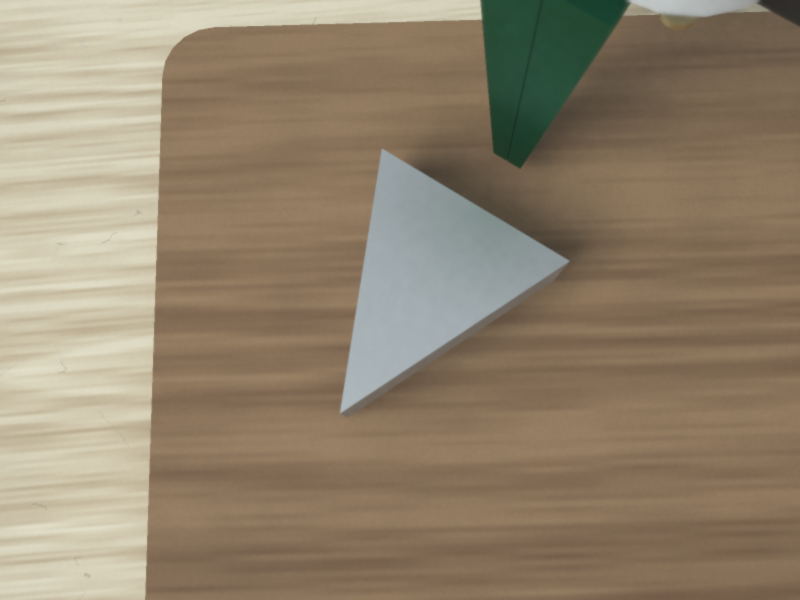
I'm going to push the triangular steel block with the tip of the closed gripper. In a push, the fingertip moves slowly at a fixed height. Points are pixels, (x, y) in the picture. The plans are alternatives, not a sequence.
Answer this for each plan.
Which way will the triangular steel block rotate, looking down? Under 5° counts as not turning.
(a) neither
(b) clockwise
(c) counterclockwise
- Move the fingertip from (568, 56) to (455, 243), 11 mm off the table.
a
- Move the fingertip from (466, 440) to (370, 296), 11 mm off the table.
b
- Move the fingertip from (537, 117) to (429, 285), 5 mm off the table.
a
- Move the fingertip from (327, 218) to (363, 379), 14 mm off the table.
c
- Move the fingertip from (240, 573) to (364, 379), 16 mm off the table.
a
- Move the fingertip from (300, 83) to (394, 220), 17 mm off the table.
b
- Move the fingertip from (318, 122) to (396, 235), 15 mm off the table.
b
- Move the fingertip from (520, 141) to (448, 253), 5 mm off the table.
a
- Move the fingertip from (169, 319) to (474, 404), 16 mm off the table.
c
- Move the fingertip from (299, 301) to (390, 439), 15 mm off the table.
c
